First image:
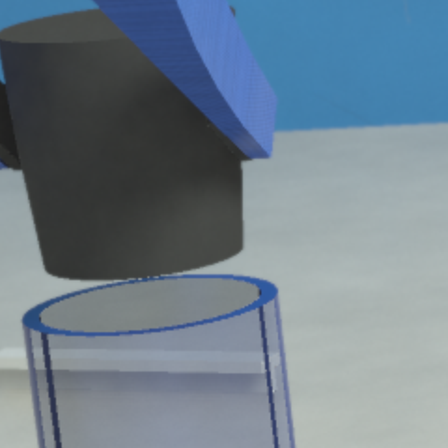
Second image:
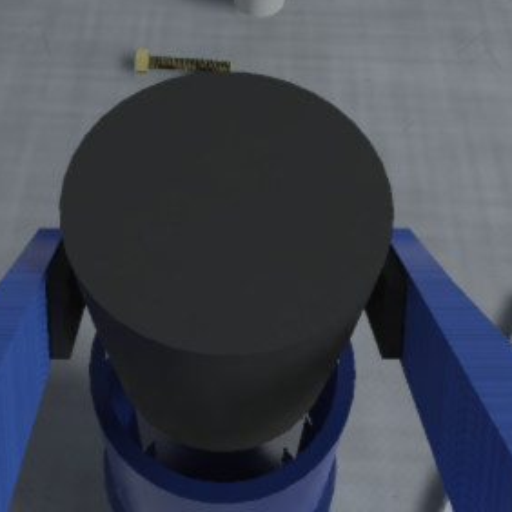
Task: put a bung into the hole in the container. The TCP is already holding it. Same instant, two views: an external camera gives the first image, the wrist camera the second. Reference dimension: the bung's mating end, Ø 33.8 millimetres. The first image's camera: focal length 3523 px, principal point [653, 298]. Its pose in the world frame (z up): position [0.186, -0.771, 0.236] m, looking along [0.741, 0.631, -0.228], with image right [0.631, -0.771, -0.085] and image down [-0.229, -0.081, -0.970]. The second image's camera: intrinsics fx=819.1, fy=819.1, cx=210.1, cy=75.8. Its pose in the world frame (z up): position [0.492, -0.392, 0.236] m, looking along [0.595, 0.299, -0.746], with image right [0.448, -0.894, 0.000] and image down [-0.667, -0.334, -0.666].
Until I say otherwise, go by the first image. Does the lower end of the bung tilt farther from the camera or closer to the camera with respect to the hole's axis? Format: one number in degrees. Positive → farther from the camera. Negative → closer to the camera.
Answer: 0
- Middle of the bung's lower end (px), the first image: [144, 257]
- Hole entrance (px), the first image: [150, 304]
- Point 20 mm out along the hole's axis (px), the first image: [135, 176]
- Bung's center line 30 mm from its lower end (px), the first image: [121, 63]
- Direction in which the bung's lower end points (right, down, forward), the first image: [0.08, 0.97, 0.23]
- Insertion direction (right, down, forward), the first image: [0.08, 0.97, 0.23]
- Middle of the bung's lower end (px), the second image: [222, 338]
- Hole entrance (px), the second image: [222, 359]
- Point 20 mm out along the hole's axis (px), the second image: [223, 296]
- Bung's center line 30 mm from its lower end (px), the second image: [225, 225]
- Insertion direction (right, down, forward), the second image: [0.00, 0.67, 0.75]
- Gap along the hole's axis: 7.4 mm
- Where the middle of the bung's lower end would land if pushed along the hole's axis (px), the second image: [222, 359]
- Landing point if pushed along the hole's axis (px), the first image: [150, 304]
